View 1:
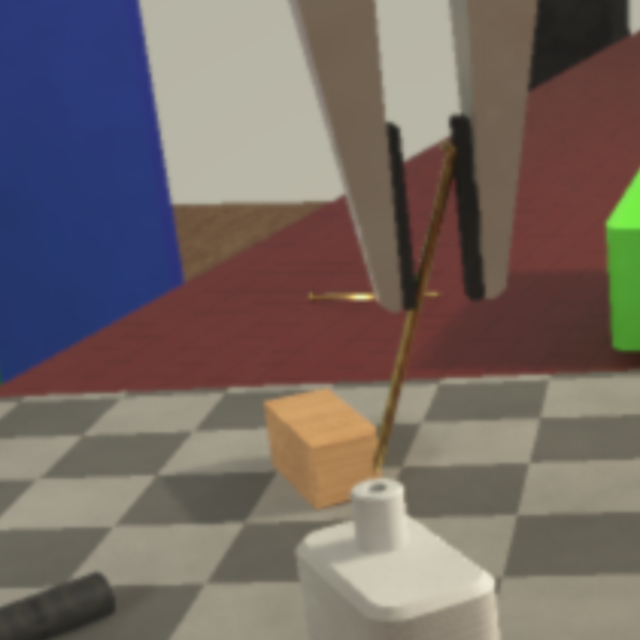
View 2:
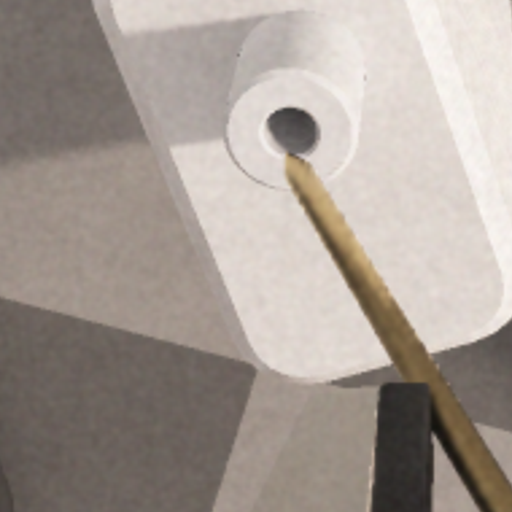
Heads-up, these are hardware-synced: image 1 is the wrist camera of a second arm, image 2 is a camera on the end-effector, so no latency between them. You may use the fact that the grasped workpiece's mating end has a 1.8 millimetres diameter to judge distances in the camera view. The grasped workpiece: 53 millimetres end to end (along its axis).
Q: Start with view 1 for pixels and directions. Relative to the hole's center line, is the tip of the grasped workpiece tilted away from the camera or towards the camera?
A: towards
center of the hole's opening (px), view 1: (376, 488)
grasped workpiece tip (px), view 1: (374, 475)
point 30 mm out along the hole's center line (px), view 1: (354, 307)
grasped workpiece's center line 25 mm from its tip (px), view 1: (410, 326)
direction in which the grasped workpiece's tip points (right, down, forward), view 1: [-0.24, 0.92, 0.30]
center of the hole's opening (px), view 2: (289, 133)
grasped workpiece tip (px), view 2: (287, 154)
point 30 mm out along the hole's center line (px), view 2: (237, 410)
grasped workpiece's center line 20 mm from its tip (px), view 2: (383, 313)
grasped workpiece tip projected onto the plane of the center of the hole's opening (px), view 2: (290, 137)
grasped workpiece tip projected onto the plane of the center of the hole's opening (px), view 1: (376, 488)
